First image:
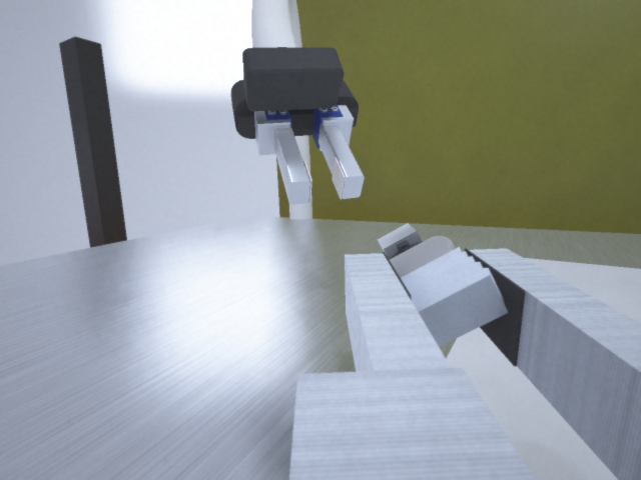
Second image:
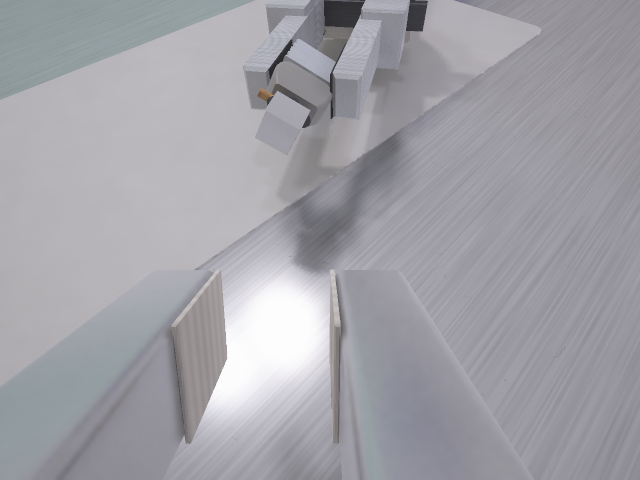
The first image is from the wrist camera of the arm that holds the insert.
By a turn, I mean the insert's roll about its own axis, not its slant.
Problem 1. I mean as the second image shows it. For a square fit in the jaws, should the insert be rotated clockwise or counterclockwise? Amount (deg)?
counterclockwise, 28°
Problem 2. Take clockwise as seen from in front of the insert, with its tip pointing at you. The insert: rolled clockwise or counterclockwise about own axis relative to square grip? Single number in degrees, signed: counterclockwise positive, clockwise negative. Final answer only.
-28
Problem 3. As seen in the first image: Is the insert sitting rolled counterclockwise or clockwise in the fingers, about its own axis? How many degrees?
counterclockwise, 28°
